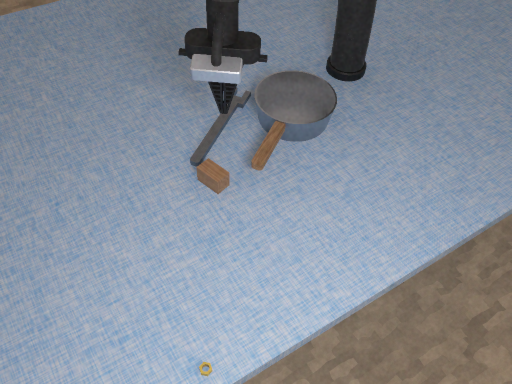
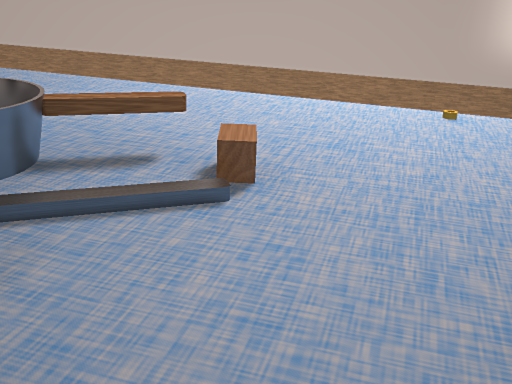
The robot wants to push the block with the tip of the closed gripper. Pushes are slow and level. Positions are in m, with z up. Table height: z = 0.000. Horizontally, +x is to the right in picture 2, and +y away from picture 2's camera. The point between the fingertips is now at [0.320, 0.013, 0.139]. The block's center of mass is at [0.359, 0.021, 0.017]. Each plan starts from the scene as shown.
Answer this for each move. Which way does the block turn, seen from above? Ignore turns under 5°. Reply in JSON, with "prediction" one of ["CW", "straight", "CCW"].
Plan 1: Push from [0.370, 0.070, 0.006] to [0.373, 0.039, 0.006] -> {"prediction": "CW"}
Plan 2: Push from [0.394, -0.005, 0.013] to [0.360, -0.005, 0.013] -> {"prediction": "CW"}
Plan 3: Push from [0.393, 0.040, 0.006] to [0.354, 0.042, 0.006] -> {"prediction": "CCW"}
